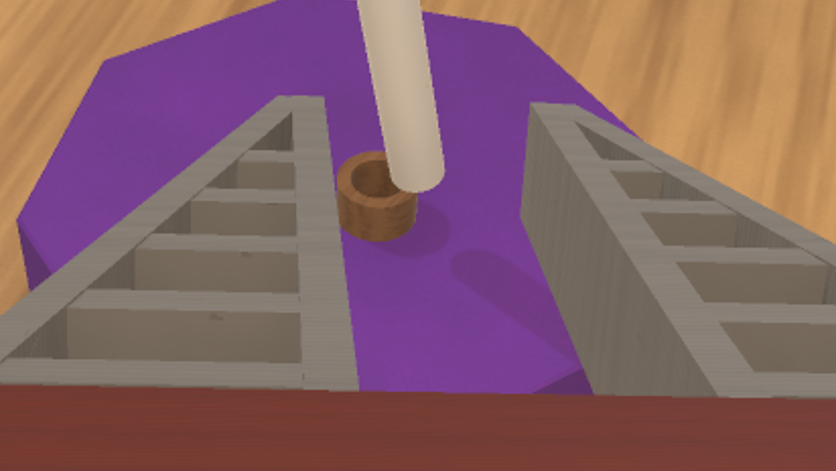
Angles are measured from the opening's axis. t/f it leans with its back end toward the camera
true
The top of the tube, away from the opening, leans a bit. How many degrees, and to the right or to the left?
9.9° to the left
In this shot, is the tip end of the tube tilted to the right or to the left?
It's tilted to the right.
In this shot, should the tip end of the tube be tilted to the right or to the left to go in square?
It should be tilted to the left.
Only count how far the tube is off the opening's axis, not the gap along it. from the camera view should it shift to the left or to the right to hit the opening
to the left
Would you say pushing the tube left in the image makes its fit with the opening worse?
No
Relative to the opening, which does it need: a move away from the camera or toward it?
away
